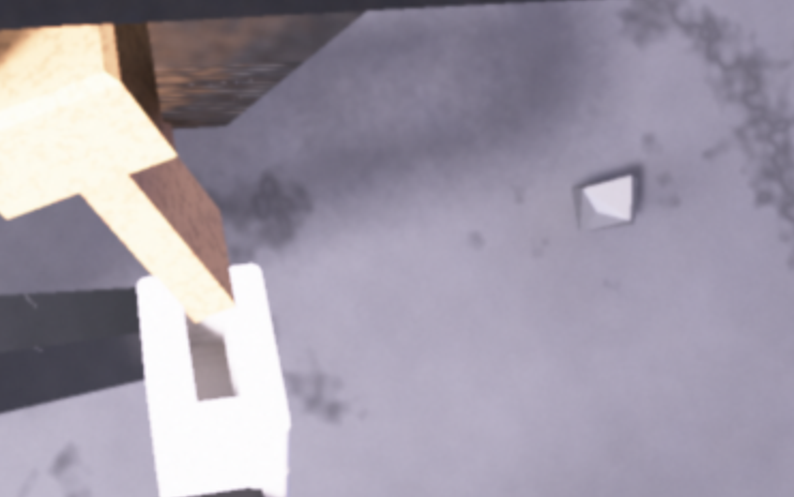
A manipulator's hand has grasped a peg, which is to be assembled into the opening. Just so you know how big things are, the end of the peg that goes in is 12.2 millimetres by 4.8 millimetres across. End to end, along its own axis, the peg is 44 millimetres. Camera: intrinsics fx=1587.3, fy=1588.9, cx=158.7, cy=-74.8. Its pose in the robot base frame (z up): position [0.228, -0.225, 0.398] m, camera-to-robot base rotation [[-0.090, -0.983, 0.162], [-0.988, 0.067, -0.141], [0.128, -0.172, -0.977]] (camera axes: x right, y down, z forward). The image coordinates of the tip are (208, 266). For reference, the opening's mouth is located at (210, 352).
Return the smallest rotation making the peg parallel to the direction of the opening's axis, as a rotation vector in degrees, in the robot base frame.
[17, 0, -13]
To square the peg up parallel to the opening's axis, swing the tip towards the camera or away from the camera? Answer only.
towards
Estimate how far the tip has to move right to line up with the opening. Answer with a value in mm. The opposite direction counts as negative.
-0.1
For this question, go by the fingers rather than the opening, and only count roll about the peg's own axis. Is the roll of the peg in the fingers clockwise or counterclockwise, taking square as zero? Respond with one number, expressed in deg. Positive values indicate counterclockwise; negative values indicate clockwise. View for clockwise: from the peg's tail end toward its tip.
5
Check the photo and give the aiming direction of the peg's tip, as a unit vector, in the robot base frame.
[-0.53, -0.46, -0.72]
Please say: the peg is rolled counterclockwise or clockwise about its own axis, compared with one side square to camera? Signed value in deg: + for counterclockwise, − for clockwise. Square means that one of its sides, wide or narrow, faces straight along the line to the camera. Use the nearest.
-25
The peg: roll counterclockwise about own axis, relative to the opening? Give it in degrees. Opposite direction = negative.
0
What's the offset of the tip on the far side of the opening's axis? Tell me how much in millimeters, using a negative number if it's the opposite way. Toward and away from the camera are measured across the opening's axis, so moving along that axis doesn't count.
-3.0
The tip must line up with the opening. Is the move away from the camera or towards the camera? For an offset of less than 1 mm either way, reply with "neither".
away
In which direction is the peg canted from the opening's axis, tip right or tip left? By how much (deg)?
right, 22°
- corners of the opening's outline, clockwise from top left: (182, 308), (225, 303), (241, 397), (196, 403)
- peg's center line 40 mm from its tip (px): (38, 60)
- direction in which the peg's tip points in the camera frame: [0.40, 0.61, 0.68]
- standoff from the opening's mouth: 22.3 mm
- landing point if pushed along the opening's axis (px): (212, 374)
